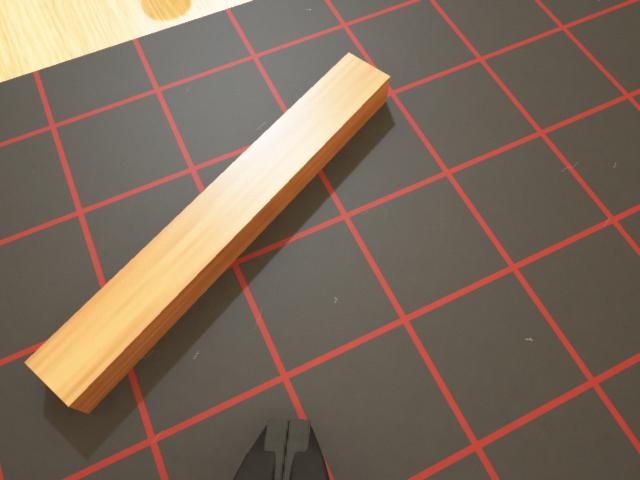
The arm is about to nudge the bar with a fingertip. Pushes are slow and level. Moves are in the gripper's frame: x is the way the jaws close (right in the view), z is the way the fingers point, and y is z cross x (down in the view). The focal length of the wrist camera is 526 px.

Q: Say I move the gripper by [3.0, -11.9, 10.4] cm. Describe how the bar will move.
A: It slides, and turns counterclockwise by about 10° (seen from above).

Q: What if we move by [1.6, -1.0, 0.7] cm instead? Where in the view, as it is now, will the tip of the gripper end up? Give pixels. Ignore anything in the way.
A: [343, 391]

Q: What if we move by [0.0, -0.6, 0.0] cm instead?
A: [289, 417]

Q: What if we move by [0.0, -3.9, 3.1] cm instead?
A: [296, 280]
